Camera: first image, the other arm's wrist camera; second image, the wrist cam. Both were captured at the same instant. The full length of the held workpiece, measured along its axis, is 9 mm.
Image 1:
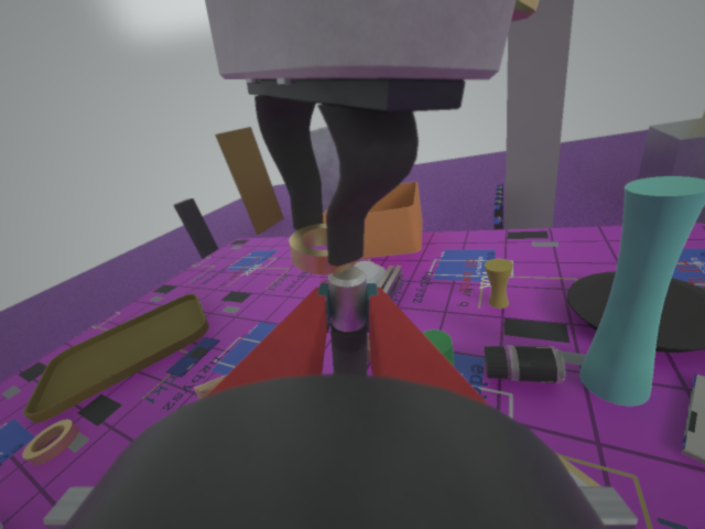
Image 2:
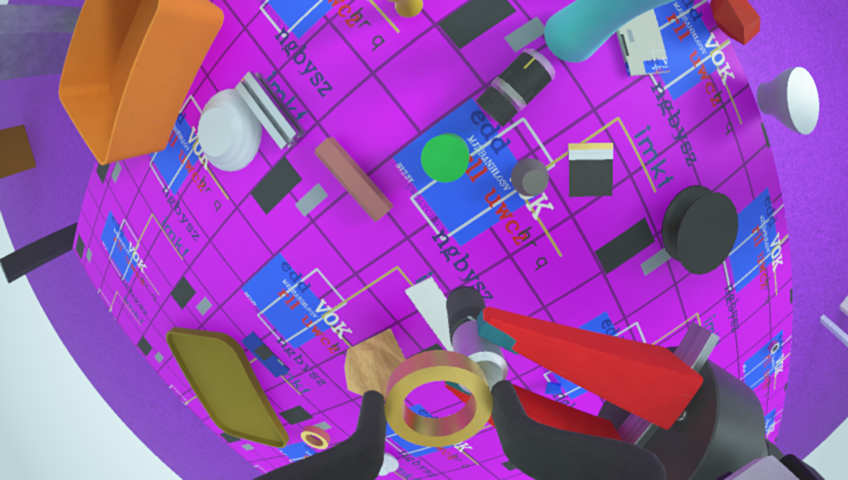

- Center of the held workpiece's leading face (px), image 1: (325, 256)
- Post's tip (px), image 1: (347, 272)
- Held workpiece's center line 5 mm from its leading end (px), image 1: (325, 246)
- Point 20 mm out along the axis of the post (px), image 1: (345, 230)
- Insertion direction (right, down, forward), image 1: [0.02, 0.87, 0.49]
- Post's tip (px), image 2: (483, 377)
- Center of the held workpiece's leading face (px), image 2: (437, 392)
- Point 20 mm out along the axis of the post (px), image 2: (492, 416)
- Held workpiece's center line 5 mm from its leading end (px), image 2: (438, 401)
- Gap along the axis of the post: 3 mm
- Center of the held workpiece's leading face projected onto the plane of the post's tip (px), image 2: (436, 387)
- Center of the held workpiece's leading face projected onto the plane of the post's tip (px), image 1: (325, 260)

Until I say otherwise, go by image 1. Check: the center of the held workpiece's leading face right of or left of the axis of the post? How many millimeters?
Left, 9 mm

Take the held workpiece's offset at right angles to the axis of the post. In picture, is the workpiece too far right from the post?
No

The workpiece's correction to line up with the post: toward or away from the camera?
Toward

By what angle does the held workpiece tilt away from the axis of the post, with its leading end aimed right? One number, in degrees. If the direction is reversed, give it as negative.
-1

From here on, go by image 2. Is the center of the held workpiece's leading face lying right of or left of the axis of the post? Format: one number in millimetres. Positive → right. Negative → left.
-15

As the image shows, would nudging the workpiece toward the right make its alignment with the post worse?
No
